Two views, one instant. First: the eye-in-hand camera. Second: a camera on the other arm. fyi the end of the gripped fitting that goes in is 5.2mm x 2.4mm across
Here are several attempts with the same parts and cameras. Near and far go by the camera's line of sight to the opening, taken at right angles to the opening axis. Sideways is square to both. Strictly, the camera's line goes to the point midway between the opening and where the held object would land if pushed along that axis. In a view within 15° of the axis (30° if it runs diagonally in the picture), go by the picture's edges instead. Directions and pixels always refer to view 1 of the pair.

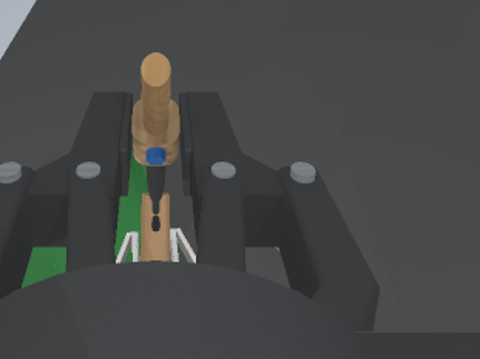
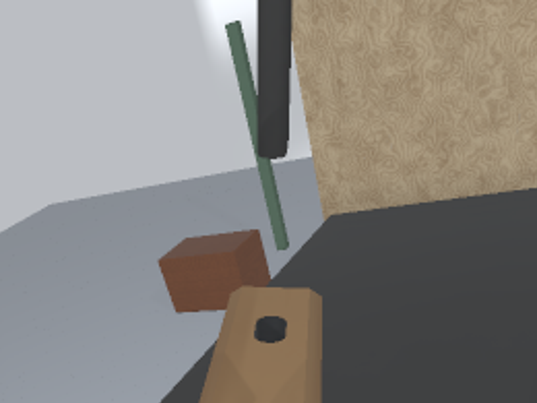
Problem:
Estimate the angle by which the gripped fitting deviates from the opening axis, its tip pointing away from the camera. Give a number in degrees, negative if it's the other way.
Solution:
0
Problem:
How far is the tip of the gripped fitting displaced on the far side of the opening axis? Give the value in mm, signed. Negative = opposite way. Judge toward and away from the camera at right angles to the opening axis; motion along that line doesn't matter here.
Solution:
0.0

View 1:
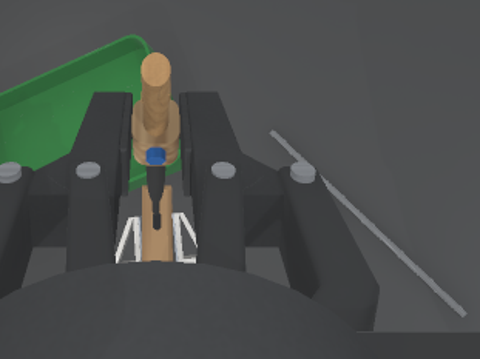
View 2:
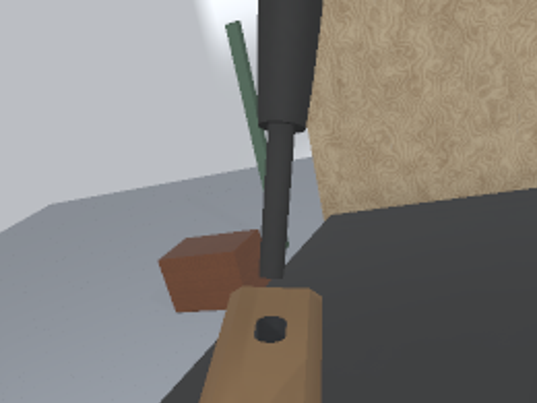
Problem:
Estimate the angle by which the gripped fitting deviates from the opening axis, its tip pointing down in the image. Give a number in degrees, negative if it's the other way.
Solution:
18
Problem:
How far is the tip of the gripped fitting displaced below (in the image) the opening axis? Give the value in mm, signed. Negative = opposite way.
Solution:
-4.1

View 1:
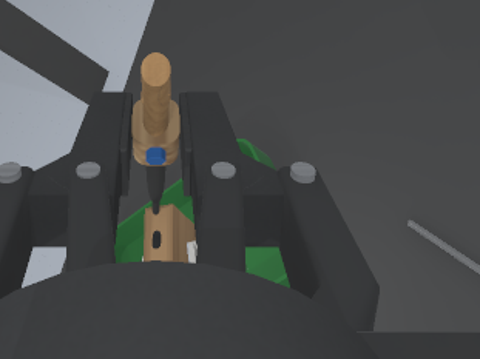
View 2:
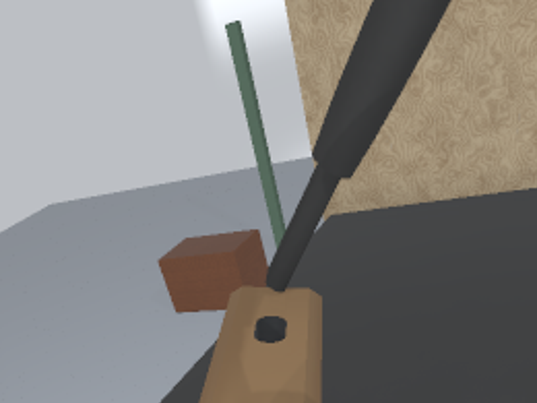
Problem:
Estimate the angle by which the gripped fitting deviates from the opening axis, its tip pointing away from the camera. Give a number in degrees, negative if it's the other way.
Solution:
19
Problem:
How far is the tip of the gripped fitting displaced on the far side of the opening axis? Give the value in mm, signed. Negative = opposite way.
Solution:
7.0

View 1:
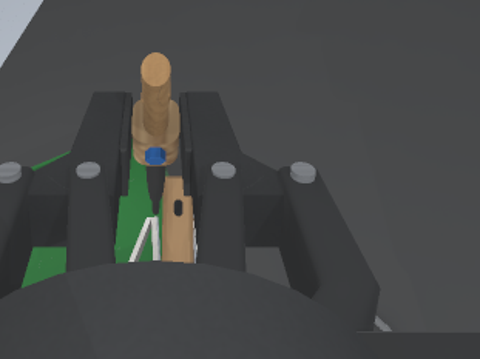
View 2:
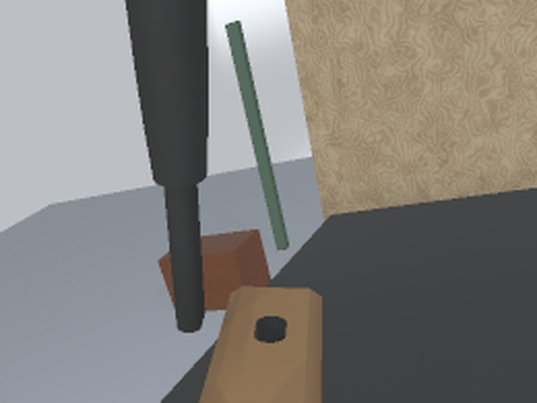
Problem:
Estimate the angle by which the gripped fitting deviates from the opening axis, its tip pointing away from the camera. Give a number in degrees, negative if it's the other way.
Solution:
0
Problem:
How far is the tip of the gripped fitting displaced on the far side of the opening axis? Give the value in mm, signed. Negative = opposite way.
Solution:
-0.7

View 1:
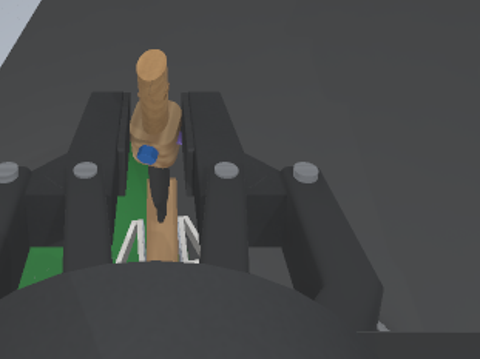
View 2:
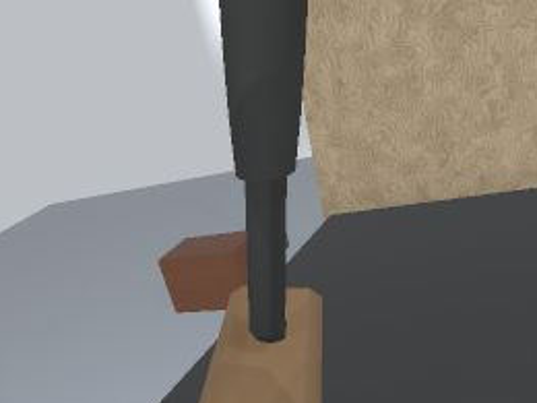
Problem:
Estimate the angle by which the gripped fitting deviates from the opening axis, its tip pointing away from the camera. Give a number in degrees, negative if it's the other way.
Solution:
-2
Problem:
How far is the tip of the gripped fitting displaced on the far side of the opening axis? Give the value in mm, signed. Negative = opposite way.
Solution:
-3.0
